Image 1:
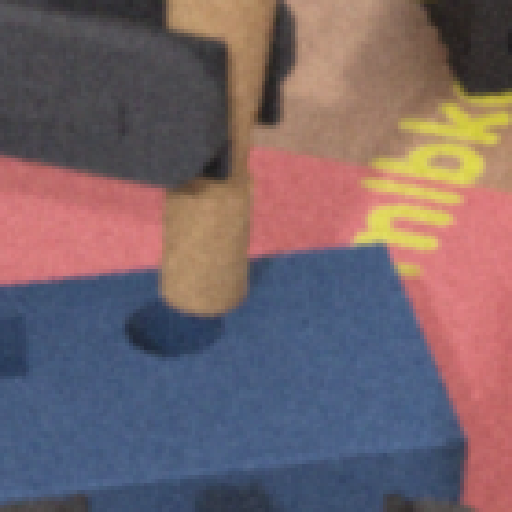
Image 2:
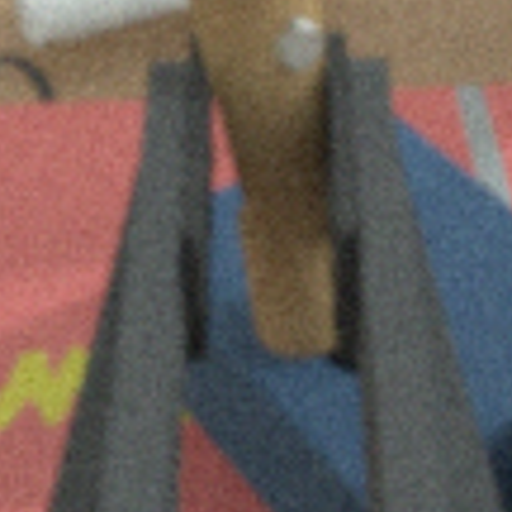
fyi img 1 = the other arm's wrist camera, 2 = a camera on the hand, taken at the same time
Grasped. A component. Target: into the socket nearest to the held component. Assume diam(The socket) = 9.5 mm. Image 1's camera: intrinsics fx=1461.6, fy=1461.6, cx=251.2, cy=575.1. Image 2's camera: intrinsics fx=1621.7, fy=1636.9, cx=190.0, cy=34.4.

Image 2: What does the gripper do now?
Tilt the component's top 7° right and 3° to the near side, pivoting on its tip. Shift the component 0.5 cm right. Then slide it straight in.
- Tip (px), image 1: (202, 293)
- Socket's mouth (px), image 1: (174, 326)
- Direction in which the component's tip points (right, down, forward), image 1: [-0.08, 0.75, 0.65]
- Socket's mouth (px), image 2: (364, 333)
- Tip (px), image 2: (304, 324)
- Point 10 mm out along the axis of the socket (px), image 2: (368, 245)
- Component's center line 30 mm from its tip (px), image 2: (259, 23)
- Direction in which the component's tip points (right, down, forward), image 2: [0.15, 0.84, 0.51]
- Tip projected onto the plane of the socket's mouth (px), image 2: (304, 330)
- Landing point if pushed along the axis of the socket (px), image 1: (202, 299)
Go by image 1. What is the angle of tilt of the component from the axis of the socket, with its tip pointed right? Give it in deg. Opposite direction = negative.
-6
